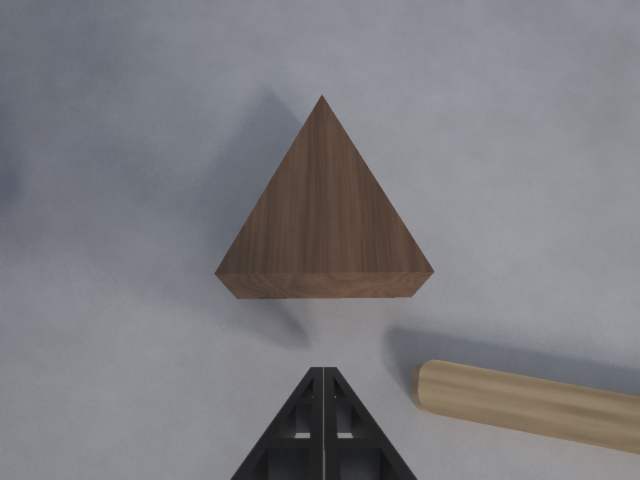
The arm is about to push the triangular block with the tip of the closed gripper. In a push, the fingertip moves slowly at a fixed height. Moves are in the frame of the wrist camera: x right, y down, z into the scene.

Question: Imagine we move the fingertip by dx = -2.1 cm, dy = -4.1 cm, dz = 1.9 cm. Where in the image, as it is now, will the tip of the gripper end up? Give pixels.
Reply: (273, 256)

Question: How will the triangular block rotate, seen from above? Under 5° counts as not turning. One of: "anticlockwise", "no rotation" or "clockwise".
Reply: clockwise

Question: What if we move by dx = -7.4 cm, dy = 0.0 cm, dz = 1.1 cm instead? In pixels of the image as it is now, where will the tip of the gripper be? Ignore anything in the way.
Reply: (136, 362)
